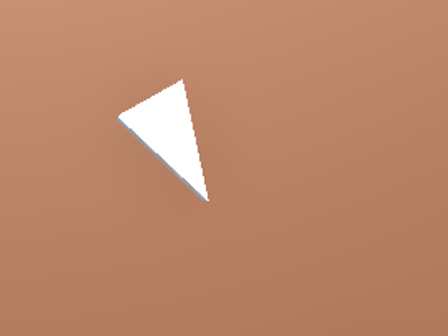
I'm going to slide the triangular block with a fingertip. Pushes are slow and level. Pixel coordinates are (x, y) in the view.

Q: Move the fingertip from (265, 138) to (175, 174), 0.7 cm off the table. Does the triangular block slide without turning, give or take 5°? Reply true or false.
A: false
